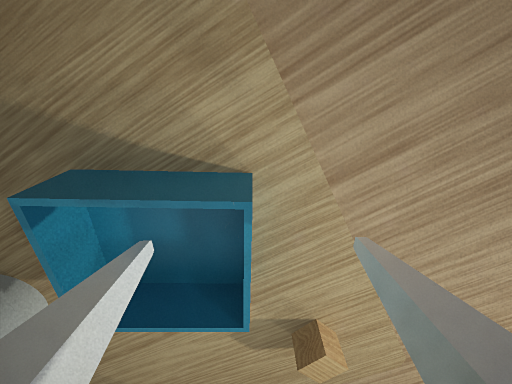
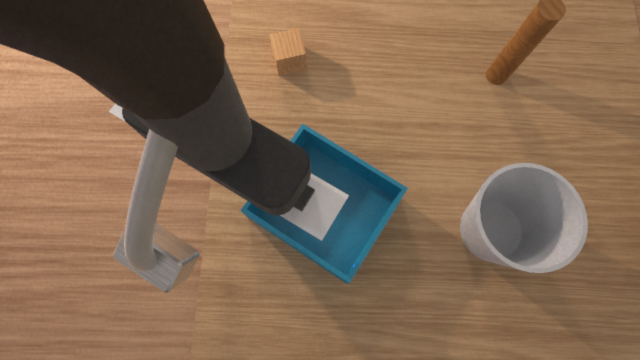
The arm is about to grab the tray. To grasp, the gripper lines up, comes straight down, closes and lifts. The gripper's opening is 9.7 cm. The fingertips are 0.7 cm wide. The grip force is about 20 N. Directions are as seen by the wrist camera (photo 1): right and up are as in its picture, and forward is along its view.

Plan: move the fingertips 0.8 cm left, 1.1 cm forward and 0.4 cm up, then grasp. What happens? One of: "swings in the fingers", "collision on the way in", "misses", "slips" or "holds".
holds
